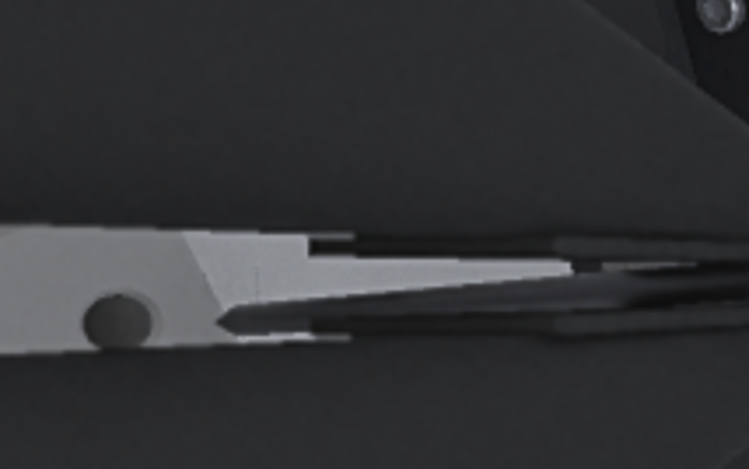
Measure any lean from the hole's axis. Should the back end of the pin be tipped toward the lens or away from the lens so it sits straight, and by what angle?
Toward the lens, 2°
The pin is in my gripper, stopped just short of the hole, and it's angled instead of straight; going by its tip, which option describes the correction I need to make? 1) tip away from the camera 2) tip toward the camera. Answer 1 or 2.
1
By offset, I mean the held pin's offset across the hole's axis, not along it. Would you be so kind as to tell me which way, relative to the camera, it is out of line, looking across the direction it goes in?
Away from the camera
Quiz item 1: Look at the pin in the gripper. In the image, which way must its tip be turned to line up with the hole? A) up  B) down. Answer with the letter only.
A
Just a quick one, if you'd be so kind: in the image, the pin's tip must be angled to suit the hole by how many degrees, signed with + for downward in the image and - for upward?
-2°
